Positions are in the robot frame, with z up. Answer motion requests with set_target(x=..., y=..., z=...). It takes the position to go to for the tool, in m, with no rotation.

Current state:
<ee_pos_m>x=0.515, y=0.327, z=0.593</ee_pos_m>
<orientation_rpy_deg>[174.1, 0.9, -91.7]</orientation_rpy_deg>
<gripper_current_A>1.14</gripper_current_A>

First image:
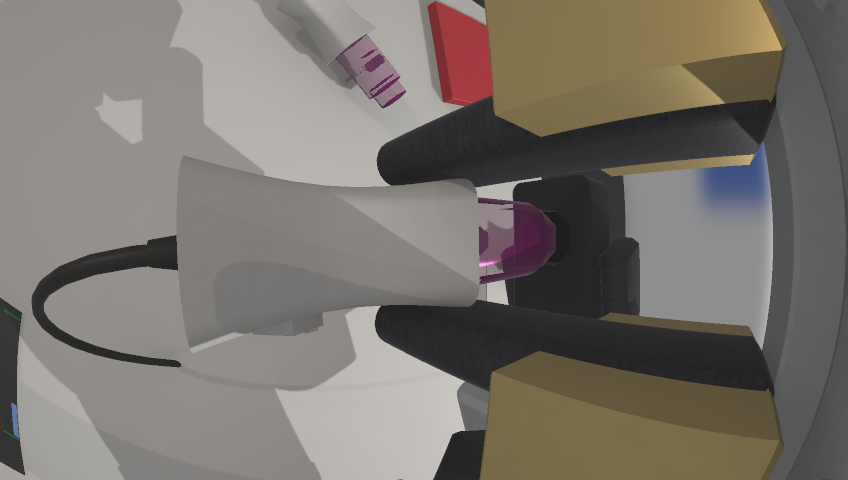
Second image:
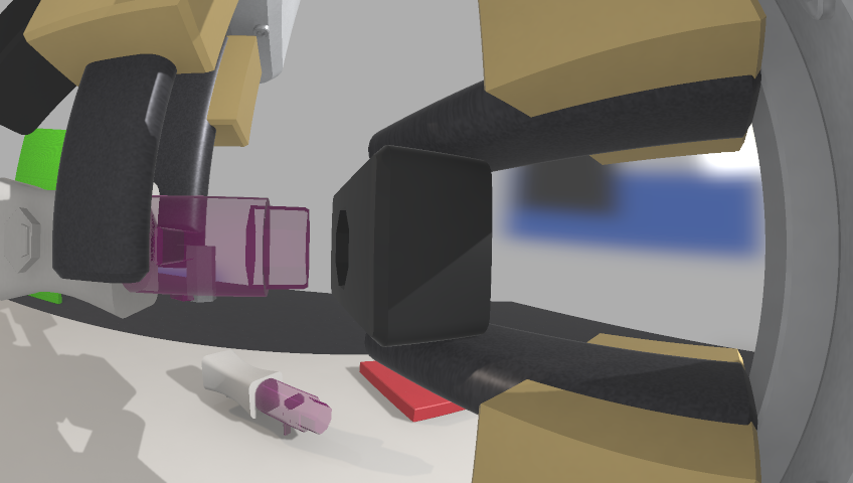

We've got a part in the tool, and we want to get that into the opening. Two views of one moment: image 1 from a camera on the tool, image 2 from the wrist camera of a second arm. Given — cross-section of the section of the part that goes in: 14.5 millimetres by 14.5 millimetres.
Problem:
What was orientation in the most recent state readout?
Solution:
[174.1, 0.9, -91.7]
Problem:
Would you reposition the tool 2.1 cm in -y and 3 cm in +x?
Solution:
set_target(x=0.545, y=0.306, z=0.593)
